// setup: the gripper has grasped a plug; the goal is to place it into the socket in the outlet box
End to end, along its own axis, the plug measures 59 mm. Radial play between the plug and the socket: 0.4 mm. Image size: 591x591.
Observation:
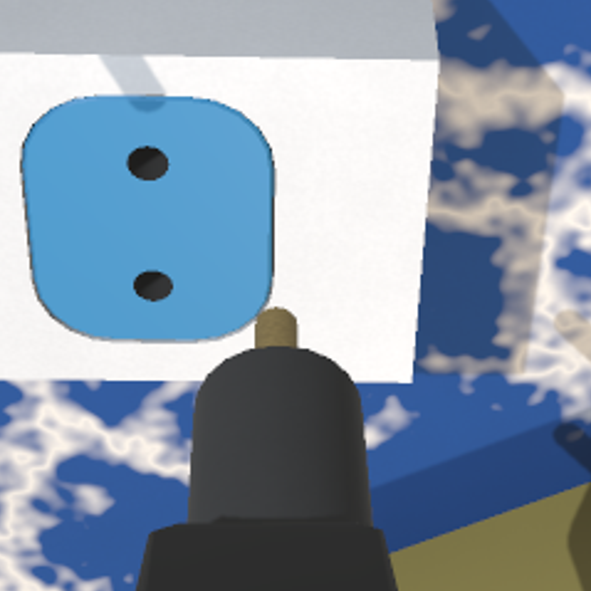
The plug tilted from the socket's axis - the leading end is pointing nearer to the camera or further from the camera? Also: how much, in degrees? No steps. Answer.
Further, 10°

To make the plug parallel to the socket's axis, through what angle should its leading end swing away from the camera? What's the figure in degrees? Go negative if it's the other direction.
-10

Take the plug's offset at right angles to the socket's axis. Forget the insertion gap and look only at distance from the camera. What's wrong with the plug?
Too close to the camera.

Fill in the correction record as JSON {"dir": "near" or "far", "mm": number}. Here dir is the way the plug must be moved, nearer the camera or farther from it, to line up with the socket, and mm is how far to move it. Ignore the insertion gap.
{"dir": "far", "mm": 7.6}

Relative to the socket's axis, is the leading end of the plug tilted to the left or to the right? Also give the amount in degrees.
0°

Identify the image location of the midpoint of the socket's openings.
(150, 226)

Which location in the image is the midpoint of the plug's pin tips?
(276, 401)

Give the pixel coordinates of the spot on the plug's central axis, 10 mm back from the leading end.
(277, 454)

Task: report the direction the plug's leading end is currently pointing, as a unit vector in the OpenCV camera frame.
[-0.04, -0.54, 0.84]

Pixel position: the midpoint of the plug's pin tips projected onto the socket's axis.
(132, 446)

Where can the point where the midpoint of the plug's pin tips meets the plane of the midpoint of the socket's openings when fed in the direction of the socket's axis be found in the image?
(275, 182)
